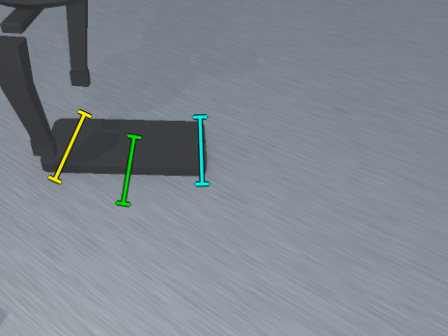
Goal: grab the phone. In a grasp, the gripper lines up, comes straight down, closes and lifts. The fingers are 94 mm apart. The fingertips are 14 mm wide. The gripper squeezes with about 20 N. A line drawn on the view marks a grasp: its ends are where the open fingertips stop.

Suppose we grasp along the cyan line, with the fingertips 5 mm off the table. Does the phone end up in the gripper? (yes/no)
yes
